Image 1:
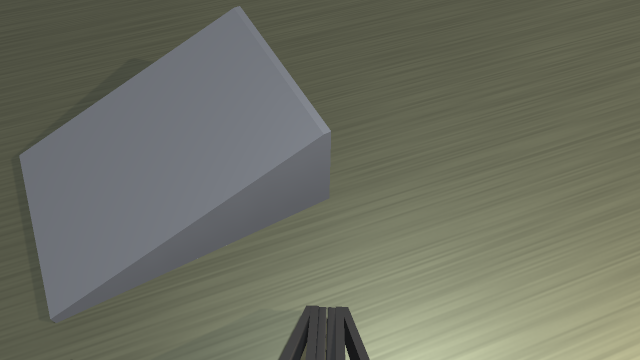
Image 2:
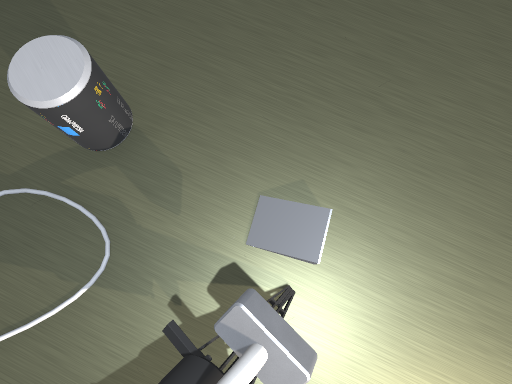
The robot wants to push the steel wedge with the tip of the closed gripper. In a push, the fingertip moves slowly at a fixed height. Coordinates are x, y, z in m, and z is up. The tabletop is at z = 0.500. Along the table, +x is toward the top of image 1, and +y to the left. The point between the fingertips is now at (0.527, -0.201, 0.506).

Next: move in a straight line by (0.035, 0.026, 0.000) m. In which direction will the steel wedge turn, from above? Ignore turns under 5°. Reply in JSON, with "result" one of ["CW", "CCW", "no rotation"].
{"result": "no rotation"}

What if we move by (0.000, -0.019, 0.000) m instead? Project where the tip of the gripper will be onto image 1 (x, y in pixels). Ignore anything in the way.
(408, 316)
